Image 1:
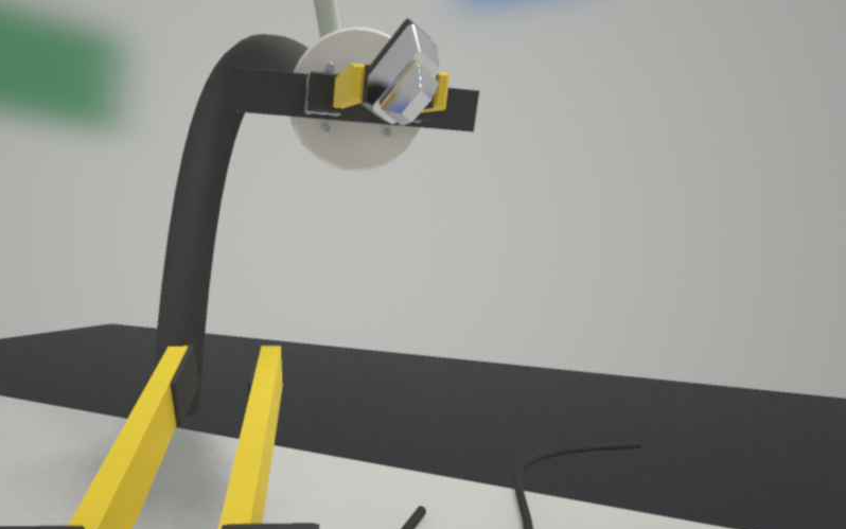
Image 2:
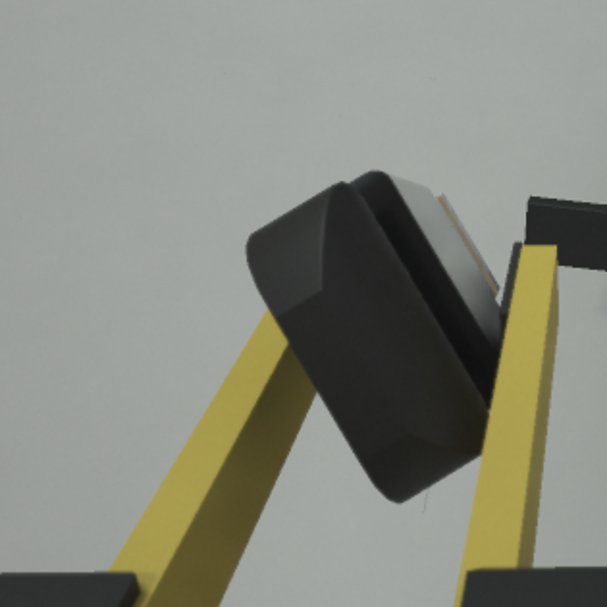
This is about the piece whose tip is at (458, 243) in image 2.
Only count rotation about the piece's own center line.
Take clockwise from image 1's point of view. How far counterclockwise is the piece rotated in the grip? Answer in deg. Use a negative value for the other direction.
-31

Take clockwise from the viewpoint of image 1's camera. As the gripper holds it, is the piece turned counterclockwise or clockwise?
clockwise

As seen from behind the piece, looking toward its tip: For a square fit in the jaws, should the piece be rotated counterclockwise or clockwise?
clockwise

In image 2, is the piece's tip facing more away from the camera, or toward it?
away

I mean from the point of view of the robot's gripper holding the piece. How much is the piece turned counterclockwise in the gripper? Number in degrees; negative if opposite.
31
